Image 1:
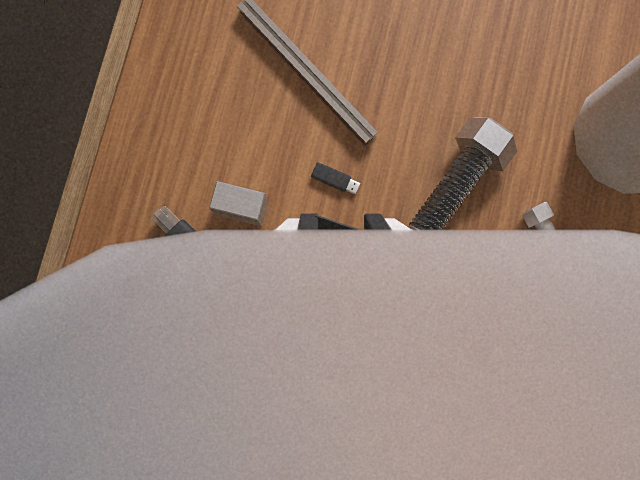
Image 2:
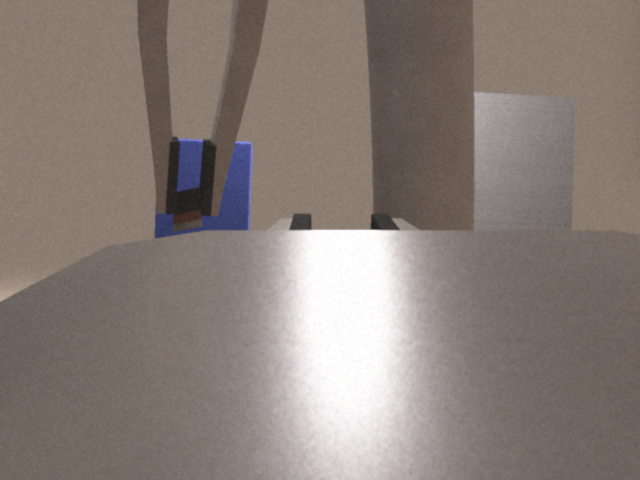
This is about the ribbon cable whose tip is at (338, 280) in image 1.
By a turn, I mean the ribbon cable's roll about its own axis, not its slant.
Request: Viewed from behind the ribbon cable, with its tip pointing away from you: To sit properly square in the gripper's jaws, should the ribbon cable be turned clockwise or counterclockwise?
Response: counterclockwise

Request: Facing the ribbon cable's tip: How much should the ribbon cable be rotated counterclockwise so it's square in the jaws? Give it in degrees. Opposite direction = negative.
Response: -24

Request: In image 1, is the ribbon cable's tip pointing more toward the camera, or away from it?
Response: away

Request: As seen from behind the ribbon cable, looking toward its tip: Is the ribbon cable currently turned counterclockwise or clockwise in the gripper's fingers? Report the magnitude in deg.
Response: clockwise, 24°
